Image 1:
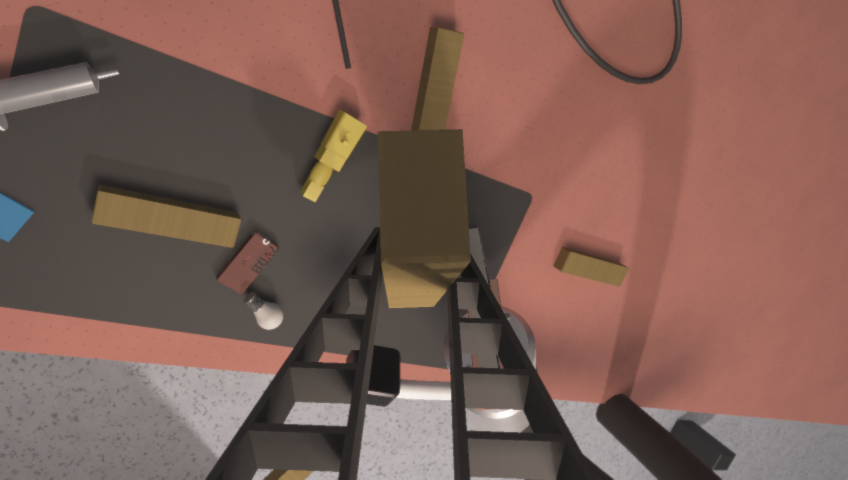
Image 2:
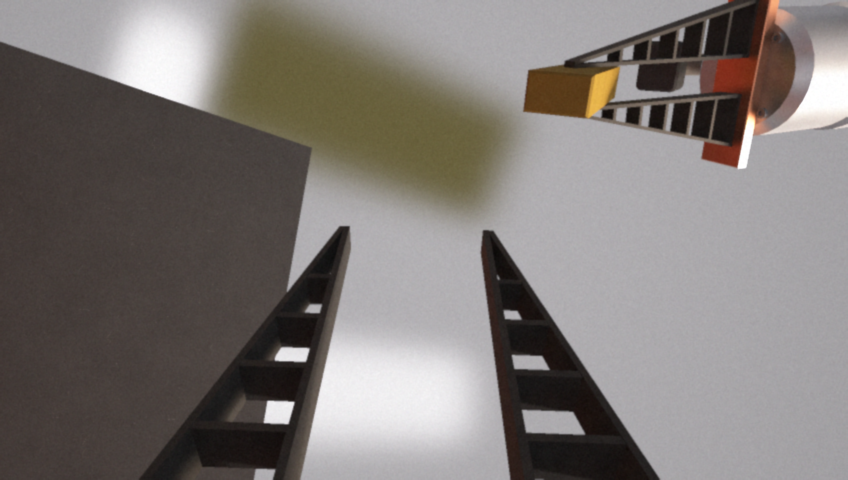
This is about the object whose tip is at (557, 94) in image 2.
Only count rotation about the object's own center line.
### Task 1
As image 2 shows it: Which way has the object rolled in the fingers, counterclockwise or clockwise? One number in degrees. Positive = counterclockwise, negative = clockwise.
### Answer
-4
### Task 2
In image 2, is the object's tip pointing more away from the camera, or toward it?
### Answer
toward
